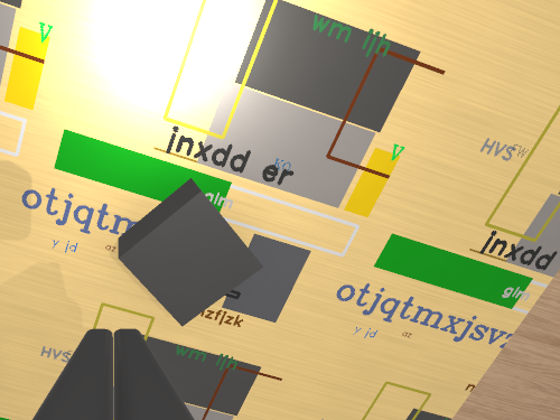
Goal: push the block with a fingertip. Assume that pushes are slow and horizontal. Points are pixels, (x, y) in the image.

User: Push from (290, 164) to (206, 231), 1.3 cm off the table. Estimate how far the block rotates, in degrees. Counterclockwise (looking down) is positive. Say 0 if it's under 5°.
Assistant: 0
